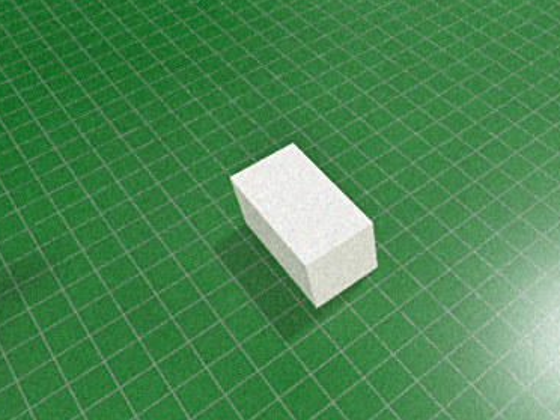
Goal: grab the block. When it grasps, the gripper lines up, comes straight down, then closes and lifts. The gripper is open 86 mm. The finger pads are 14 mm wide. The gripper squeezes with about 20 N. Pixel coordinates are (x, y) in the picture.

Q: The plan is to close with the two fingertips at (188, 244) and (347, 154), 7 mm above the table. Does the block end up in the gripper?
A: Yes.
